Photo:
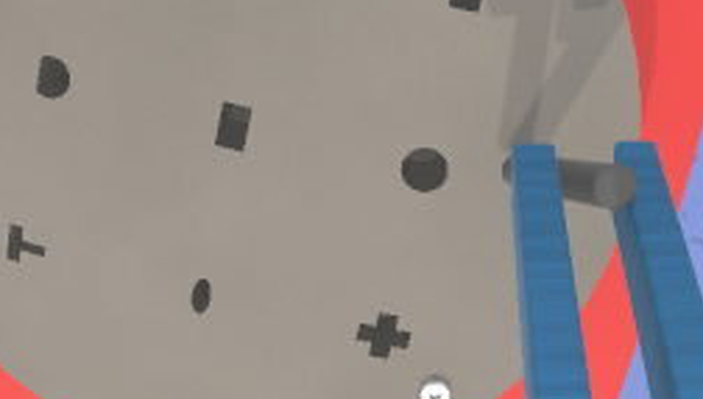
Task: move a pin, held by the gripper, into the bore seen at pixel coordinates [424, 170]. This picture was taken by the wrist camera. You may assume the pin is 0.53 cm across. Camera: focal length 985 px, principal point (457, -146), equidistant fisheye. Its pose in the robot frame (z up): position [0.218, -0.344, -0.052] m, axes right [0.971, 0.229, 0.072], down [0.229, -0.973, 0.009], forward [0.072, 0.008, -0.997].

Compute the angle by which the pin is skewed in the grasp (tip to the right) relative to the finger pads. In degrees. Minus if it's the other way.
-13

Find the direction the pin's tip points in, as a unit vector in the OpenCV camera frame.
[-0.23, 0.26, 0.94]

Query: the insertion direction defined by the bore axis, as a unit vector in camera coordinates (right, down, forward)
[-0.07, -0.01, 1.00]

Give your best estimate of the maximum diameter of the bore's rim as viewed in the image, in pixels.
47

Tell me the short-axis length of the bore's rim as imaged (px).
44

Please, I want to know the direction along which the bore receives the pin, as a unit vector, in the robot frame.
[0.00, 0.00, -1.00]

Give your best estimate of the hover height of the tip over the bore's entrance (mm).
3.3

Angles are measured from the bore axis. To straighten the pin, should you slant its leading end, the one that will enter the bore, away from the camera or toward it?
toward

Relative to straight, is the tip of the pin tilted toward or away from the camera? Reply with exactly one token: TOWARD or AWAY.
AWAY

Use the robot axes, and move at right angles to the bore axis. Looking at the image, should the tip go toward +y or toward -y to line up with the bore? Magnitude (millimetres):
3.7 mm -y

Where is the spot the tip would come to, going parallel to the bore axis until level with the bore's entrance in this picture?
(514, 164)

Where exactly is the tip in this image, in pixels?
(517, 171)

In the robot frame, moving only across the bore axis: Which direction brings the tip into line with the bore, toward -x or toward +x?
-x
